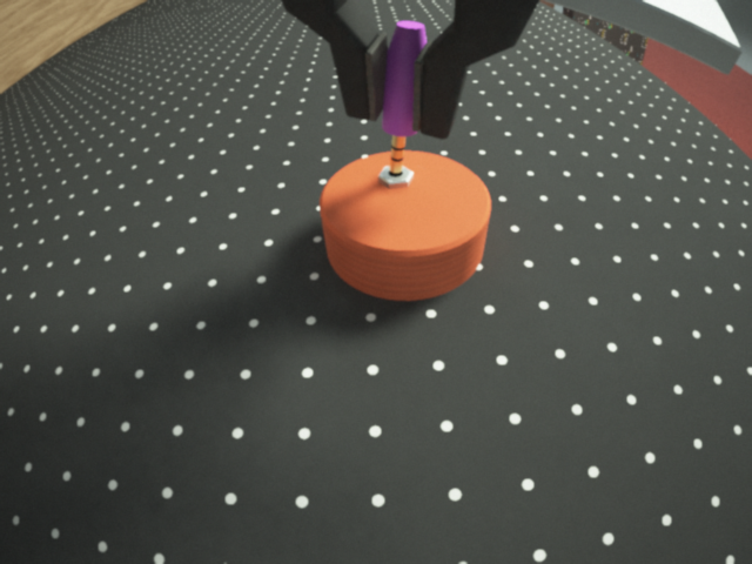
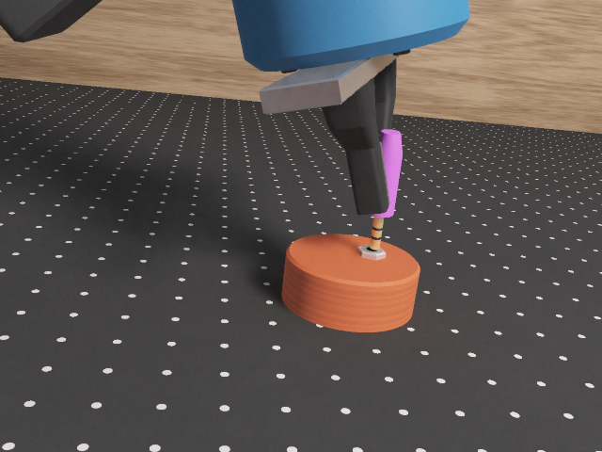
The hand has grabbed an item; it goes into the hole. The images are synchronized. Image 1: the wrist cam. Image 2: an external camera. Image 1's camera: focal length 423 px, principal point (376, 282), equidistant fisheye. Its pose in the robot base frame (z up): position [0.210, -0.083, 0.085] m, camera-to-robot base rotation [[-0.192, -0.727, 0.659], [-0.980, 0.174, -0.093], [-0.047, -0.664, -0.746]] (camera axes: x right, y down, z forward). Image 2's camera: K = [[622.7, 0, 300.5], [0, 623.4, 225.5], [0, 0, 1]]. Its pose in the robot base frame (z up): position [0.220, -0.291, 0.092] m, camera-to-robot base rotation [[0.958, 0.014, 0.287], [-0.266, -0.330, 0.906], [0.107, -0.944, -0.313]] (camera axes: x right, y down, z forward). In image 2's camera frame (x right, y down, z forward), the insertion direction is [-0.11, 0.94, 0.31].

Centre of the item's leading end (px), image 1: (395, 170)
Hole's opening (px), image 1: (395, 173)
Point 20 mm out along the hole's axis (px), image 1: (393, 108)
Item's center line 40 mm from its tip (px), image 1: (409, 32)
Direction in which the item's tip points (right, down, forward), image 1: [-0.06, 0.64, 0.77]
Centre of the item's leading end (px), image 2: (374, 248)
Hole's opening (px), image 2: (372, 249)
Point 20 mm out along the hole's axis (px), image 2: (380, 194)
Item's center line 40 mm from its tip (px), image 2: (390, 138)
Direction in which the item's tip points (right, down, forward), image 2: [-0.08, 0.91, 0.41]
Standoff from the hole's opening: 0.3 mm
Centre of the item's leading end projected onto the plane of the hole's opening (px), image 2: (374, 249)
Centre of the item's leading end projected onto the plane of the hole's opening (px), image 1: (395, 171)
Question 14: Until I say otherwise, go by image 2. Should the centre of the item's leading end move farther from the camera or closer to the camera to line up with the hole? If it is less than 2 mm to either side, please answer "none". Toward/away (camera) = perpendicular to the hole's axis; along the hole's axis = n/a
none
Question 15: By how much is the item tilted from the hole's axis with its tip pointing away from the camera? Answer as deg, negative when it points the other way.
6
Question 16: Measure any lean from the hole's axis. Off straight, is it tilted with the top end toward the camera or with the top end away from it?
Top toward
